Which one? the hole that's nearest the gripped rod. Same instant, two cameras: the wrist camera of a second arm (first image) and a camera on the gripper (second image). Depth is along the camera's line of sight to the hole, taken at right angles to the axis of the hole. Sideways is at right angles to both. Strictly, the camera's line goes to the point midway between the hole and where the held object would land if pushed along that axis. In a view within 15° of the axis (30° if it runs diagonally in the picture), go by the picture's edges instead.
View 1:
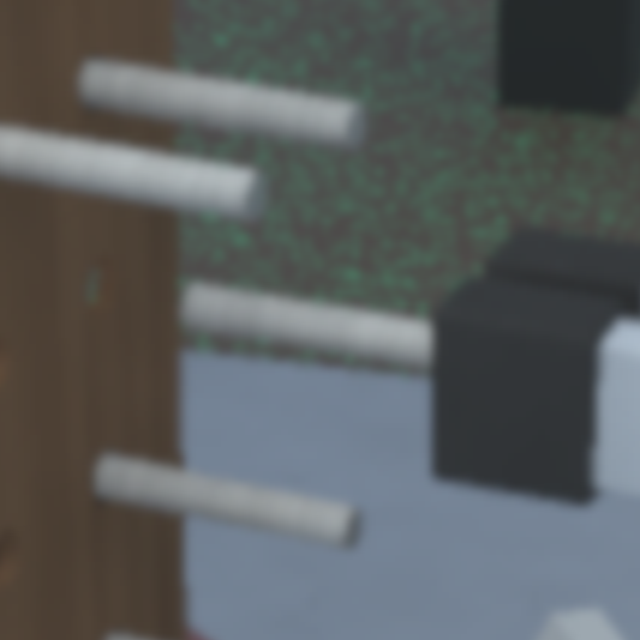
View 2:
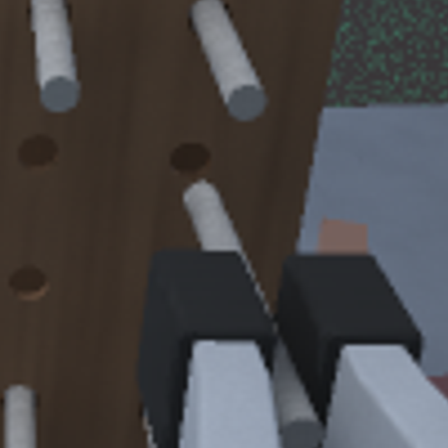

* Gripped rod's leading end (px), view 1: [192, 305]
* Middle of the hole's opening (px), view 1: [101, 286]
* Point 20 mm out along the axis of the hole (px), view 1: [278, 319]
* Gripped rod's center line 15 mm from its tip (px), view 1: [330, 328]
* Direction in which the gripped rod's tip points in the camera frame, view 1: [-0.94, -0.19, 0.29]
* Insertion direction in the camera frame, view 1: [-0.92, -0.21, 0.34]
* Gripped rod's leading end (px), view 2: [200, 196]
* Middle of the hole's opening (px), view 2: [190, 161]
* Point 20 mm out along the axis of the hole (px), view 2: [211, 230]
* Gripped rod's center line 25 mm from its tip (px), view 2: [242, 296]
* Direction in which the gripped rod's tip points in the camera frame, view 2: [0.00, -0.45, 0.89]
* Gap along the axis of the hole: 10 mm
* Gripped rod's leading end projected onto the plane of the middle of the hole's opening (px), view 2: [190, 162]
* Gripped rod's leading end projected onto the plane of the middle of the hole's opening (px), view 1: [101, 288]
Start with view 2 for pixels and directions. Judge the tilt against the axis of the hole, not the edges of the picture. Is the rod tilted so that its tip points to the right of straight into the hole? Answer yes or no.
no
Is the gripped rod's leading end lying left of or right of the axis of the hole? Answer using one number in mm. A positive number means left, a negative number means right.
0
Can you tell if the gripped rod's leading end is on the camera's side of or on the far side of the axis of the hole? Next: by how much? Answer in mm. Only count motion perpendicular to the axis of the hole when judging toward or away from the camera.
0 mm
